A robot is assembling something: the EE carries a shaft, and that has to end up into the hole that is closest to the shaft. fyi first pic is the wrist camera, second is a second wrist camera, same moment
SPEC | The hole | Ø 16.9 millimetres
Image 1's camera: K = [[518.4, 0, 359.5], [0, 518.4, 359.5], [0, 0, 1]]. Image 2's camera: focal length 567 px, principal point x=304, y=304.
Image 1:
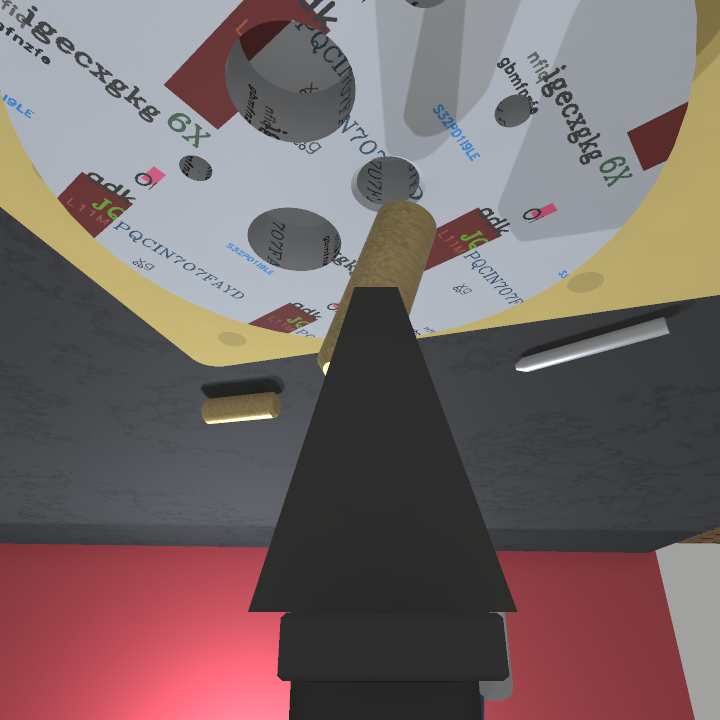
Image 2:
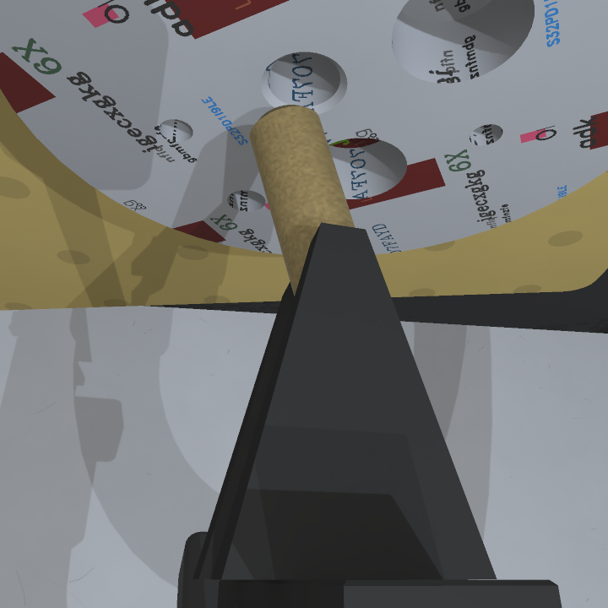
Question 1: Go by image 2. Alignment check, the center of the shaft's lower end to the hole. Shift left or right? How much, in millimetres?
Right, 5 mm
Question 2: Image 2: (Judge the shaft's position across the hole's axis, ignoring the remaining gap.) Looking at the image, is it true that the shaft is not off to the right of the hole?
Yes
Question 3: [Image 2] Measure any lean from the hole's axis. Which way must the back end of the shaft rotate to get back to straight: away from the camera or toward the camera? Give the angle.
Toward the camera, 7°
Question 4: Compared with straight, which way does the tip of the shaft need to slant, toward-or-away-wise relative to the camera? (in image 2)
Away from the camera
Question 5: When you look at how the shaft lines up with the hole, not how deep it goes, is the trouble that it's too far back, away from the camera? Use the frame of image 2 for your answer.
No
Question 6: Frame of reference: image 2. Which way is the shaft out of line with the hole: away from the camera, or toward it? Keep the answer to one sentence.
It is out of line toward the camera.
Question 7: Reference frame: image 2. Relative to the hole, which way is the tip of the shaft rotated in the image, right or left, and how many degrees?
Left, 15 degrees
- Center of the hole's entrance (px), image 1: x=388, y=186
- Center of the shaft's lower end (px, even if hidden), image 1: x=407, y=220
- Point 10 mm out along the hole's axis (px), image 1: x=388, y=213
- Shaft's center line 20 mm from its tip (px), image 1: x=386, y=277
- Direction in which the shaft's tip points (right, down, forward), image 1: [0.30, -0.82, 0.49]
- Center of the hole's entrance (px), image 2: x=304, y=86
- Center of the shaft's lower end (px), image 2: x=282, y=122
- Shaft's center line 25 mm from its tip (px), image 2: x=313, y=222
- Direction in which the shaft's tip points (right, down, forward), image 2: [-0.27, -0.93, 0.27]
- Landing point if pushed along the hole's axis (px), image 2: x=282, y=81
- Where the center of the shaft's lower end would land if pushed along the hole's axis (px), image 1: x=407, y=187
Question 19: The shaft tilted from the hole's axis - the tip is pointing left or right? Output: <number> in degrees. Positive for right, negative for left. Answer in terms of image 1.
+16
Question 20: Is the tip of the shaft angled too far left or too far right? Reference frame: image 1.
Too far right
